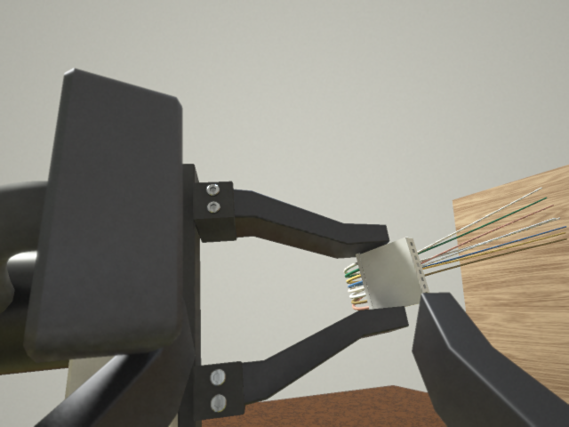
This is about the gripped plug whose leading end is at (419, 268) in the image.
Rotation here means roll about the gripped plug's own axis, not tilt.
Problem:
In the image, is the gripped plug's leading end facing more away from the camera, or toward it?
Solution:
toward
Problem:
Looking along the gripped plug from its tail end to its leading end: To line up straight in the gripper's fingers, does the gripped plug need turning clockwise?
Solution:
no
